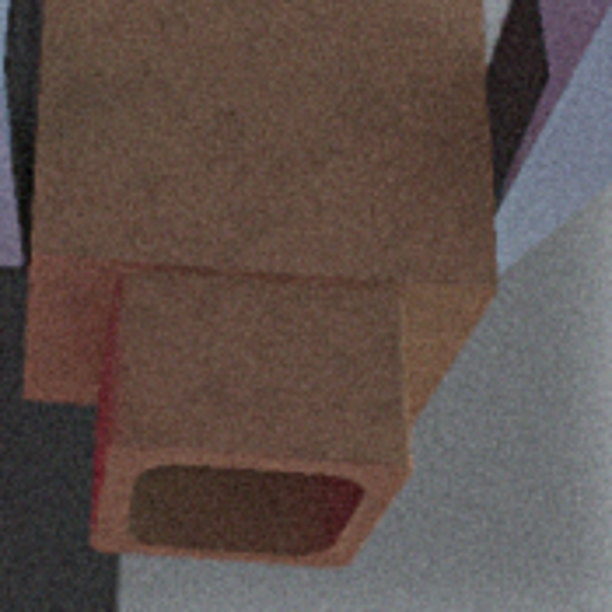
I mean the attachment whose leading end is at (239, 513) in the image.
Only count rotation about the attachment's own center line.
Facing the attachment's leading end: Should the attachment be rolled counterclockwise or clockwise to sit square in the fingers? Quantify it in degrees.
4° counterclockwise
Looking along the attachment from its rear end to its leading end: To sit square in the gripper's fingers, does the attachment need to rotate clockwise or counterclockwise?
clockwise
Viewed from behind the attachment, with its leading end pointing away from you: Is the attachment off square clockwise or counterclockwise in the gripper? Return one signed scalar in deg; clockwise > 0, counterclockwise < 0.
-4
